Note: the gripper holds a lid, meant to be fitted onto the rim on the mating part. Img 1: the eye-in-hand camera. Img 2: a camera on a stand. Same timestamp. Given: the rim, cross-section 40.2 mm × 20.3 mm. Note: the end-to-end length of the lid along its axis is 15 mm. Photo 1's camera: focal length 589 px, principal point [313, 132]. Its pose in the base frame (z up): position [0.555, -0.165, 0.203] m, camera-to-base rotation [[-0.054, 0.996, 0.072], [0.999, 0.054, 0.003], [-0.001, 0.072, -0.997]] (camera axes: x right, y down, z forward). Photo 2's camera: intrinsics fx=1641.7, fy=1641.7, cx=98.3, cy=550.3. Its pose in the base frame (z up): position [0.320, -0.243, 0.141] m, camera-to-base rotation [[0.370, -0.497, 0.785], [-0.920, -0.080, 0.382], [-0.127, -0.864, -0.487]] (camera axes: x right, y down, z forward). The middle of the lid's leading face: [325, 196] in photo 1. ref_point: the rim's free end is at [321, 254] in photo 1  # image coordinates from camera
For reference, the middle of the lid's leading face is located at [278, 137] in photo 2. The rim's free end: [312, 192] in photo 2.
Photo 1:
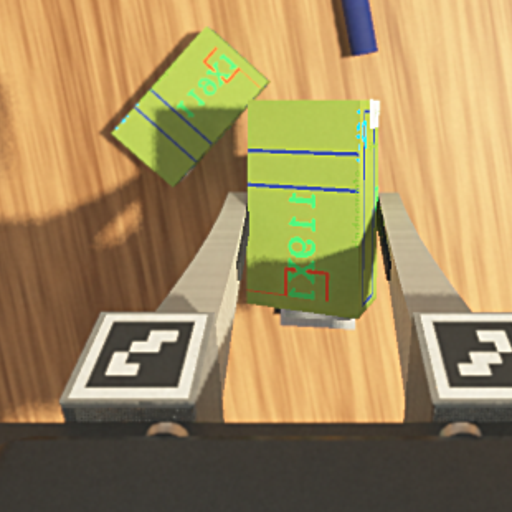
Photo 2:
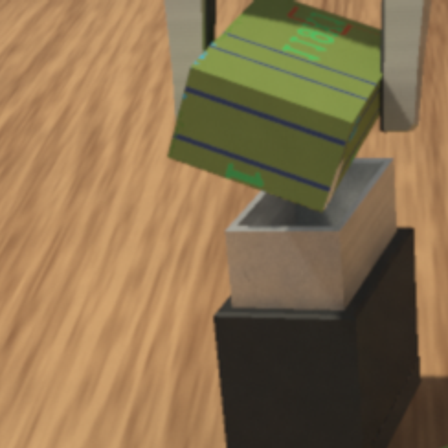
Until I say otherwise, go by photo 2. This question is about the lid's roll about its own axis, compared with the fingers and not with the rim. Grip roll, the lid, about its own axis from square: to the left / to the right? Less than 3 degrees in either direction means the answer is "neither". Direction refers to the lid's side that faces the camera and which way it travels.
neither

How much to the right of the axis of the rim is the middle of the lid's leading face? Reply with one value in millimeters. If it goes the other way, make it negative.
-5

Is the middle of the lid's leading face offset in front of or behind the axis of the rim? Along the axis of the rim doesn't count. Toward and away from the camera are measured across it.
In front

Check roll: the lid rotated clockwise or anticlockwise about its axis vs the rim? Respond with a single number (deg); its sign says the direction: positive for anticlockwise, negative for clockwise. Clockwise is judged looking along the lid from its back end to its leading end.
3

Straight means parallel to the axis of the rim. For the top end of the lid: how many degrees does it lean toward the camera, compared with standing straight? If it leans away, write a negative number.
+7°

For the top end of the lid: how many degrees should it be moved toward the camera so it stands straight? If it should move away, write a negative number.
-7°

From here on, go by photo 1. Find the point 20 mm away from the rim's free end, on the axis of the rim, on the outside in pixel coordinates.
[322, 278]

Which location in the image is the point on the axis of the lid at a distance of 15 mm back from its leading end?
[301, 206]

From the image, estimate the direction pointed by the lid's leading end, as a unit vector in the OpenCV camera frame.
[0.36, -0.04, 0.93]

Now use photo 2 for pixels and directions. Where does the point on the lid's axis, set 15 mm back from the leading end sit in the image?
[304, 52]

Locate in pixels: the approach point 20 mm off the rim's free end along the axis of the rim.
[305, 81]

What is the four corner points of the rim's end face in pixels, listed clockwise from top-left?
[289, 159], [393, 157], [339, 231], [224, 230]

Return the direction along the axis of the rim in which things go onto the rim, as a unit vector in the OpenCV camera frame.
[0.13, 0.86, 0.49]

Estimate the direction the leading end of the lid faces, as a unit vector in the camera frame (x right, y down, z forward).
[-0.21, 0.77, 0.60]

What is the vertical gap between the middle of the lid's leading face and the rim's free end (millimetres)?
16 mm

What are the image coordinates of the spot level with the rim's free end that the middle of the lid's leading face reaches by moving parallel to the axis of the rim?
[285, 228]

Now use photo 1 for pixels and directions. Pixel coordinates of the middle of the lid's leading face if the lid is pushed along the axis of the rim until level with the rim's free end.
[324, 185]

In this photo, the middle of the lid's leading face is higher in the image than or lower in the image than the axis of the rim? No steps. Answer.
Higher

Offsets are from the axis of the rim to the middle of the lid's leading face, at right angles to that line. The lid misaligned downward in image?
No

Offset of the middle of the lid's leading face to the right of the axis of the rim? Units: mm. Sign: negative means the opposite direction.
1

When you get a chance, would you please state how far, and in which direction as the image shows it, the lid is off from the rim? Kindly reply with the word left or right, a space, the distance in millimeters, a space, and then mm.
right 1 mm
